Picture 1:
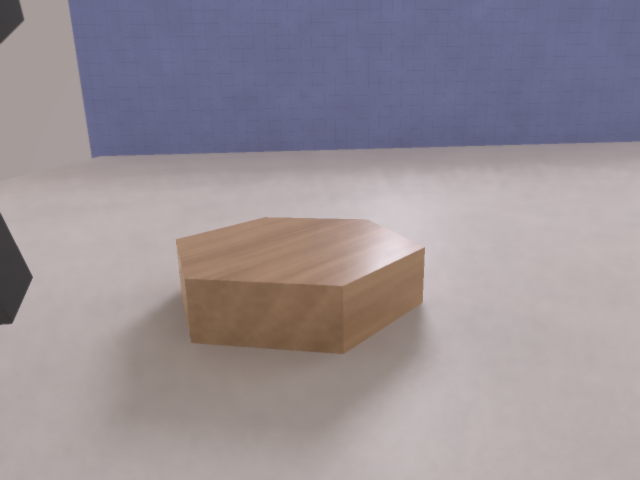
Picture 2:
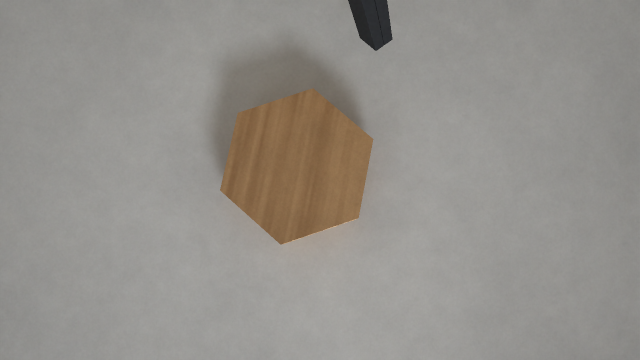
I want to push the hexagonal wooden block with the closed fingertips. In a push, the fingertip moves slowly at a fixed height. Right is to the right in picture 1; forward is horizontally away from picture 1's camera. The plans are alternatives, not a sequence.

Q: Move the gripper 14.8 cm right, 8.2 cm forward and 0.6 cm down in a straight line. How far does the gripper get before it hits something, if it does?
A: About 3.4 cm

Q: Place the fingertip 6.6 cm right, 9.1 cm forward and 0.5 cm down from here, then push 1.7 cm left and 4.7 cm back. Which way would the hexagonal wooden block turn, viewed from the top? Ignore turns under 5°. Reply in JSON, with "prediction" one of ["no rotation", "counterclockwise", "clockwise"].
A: {"prediction": "counterclockwise"}

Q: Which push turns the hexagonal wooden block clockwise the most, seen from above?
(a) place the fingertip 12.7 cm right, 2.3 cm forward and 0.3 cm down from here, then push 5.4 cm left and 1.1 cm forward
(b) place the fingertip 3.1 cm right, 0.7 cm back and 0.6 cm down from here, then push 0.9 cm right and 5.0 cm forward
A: (b)
